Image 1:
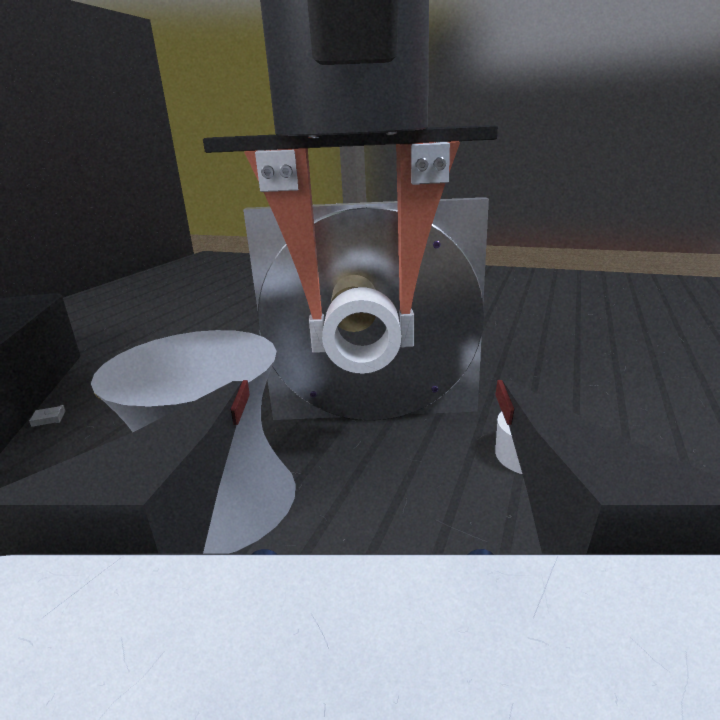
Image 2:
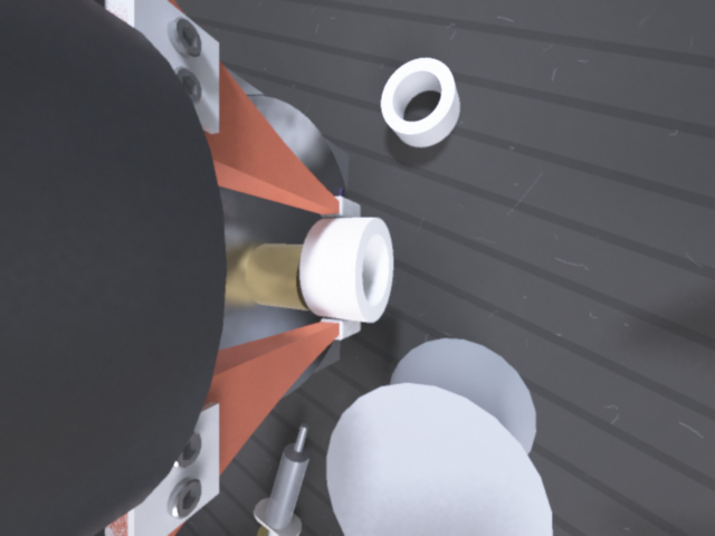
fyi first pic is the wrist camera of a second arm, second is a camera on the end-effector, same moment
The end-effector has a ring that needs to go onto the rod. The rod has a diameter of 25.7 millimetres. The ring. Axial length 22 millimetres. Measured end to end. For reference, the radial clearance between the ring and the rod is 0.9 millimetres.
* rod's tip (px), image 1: (353, 309)
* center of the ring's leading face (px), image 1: (362, 322)
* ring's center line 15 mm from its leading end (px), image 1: (361, 332)
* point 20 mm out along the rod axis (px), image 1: (352, 322)
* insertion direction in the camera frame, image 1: [-0.01, -0.40, 0.92]
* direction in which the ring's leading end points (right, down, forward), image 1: [-0.01, -0.40, 0.92]
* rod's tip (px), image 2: (315, 277)
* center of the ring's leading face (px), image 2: (327, 267)
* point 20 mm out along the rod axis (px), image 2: (361, 281)
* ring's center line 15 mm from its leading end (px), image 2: (360, 269)
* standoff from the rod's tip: 0.9 mm
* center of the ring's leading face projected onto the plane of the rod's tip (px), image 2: (325, 267)
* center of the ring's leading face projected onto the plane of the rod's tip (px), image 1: (362, 322)
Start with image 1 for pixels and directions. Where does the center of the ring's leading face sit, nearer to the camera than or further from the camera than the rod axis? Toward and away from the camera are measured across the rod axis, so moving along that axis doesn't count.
further
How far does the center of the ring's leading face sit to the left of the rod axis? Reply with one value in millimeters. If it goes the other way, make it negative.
-4.9
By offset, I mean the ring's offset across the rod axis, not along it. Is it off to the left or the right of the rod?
right
